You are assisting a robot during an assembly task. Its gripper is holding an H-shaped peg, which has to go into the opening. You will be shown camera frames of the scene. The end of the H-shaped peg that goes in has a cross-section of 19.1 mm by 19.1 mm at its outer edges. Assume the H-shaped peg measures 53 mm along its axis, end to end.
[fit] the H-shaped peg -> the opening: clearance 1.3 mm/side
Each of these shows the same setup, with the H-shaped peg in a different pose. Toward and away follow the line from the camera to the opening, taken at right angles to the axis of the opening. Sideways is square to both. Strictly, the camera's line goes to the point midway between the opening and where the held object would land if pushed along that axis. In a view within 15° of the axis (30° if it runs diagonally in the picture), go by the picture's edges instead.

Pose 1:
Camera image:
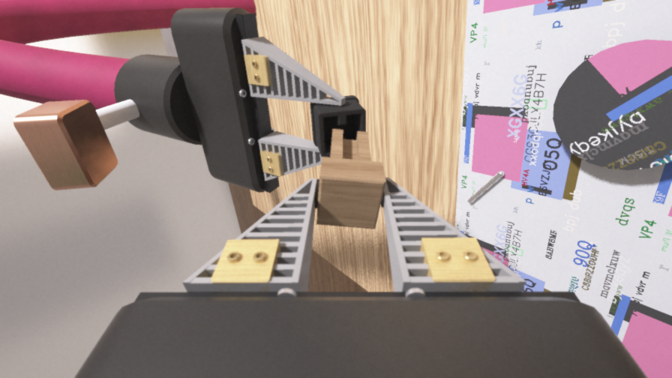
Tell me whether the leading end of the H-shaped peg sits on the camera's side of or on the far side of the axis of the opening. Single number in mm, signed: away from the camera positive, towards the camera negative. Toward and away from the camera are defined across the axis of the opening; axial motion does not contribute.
2.0
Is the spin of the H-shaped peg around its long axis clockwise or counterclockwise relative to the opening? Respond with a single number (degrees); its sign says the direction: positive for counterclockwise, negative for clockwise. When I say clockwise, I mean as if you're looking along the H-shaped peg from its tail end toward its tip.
-7
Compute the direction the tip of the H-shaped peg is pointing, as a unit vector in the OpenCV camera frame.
[0.03, -0.59, 0.81]

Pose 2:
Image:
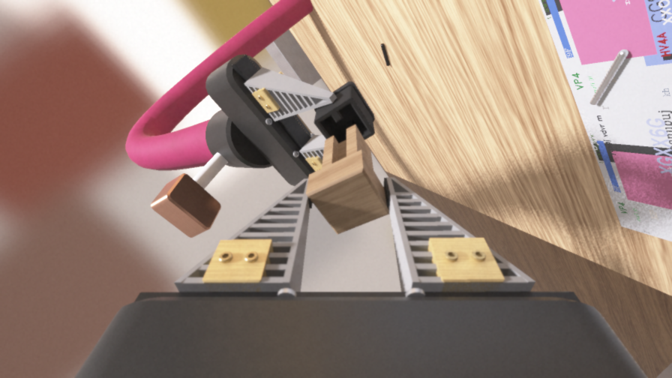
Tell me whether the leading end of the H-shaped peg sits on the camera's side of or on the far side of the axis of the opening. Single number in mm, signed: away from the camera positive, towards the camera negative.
1.5
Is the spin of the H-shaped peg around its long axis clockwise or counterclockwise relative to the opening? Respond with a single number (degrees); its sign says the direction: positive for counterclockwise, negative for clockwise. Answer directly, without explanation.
-4
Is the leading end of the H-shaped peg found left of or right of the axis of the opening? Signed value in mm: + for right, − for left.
2.1
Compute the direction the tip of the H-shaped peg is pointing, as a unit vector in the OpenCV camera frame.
[0.03, -0.59, 0.81]

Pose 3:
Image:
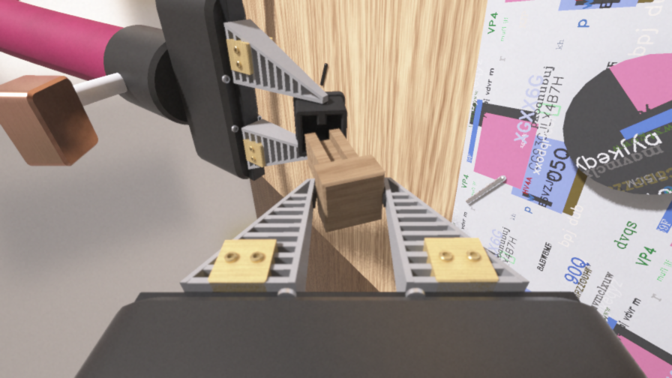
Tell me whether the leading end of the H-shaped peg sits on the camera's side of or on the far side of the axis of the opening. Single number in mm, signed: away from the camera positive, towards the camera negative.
4.9
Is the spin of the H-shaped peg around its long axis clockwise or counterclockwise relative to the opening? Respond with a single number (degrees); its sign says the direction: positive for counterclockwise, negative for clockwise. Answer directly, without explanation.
3
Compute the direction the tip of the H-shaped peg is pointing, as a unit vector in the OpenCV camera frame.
[-0.29, -0.57, 0.77]

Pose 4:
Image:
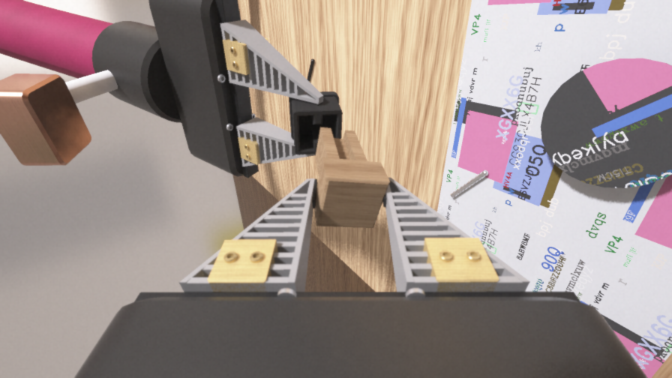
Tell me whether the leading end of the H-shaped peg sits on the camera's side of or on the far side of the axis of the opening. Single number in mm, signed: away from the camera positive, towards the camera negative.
2.6
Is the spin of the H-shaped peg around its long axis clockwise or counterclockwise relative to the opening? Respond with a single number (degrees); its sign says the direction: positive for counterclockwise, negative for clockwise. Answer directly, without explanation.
-9
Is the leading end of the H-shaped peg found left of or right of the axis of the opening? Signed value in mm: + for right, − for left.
7.5
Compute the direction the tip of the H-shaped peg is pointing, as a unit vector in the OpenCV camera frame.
[-0.15, -0.61, 0.78]
